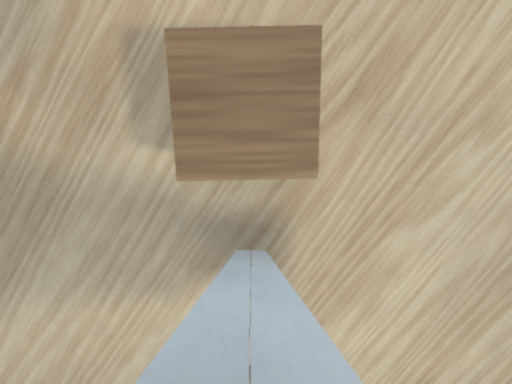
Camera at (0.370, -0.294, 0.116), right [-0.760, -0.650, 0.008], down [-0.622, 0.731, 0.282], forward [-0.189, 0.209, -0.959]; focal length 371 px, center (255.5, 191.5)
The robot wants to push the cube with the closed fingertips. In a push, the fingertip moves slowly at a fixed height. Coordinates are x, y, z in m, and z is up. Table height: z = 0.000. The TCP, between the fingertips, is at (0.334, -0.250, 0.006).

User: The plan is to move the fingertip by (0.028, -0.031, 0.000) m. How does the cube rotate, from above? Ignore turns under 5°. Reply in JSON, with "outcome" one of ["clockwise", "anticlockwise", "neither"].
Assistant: {"outcome": "neither"}
